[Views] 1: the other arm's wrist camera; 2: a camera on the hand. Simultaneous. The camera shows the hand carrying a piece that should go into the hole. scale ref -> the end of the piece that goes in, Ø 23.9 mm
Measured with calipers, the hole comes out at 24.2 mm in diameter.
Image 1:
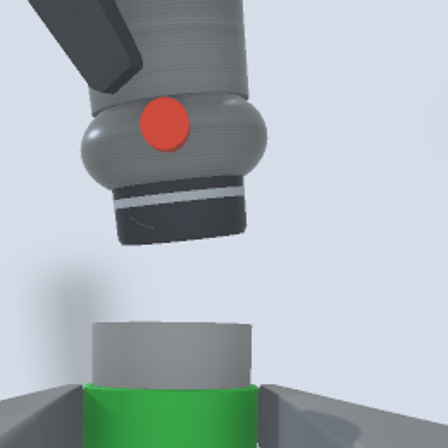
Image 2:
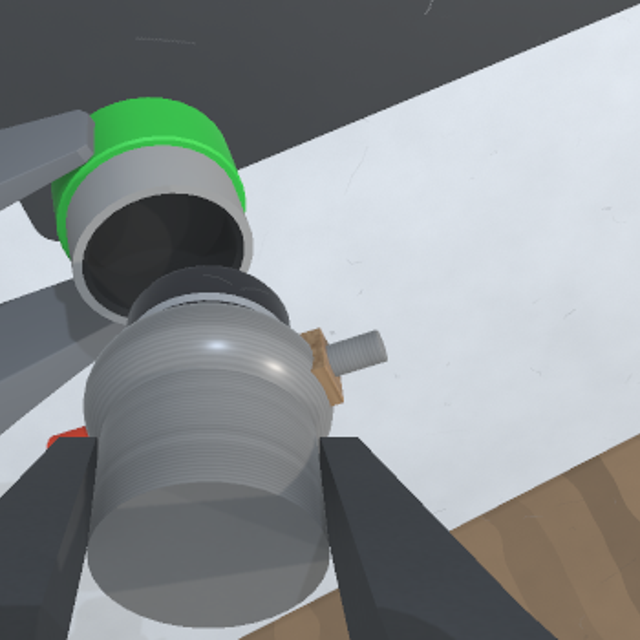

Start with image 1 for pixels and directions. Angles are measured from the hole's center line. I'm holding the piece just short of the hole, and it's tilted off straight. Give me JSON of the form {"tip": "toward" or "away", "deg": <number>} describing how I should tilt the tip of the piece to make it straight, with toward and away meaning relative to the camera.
{"tip": "toward", "deg": 10}
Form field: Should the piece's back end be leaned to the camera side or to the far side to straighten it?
The back end should be leaned 10° to the far side.
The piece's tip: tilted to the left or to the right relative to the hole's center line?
right
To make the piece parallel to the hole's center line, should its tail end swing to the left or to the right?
right
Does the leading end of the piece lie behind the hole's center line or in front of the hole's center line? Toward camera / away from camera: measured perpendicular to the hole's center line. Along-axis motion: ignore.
behind
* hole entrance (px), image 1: (171, 324)
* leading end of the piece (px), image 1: (182, 238)
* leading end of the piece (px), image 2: (208, 325)
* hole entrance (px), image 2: (164, 260)
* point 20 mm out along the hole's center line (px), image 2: (188, 348)
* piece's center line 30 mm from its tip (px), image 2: (208, 492)
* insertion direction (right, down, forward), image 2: [-0.20, -0.59, 0.78]
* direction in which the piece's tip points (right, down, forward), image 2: [0.00, -0.58, 0.81]
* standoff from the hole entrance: 15.8 mm
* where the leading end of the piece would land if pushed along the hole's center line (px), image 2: (188, 257)
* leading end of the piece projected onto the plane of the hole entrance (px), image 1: (181, 324)
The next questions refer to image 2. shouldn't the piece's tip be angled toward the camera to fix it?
yes
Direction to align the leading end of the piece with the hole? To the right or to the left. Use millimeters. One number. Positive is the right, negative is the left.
-3.7
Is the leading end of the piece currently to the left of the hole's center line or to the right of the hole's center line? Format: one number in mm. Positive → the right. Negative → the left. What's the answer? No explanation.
3.7
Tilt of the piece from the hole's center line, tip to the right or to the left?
right
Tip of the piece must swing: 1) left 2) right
1
